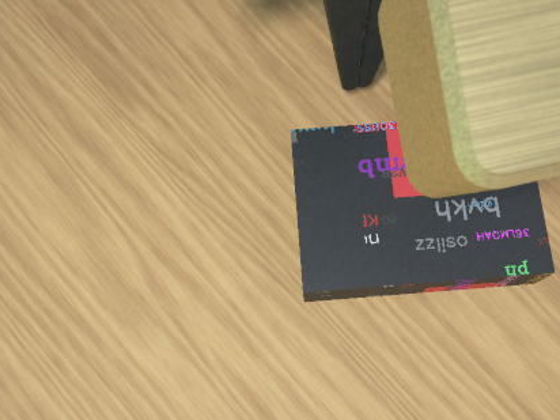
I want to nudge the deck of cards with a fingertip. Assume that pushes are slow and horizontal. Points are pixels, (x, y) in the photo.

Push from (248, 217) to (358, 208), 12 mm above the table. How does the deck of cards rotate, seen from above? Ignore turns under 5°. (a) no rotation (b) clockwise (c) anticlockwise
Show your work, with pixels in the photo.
In the photo, it goes mostly right.
The center of mass is at (413, 207). Projected to the push's height, it's at (415, 203).
The push's line passes through the center of mass.
Pushing right, through the center of mass, slides it with almost no turn.
Answer: a
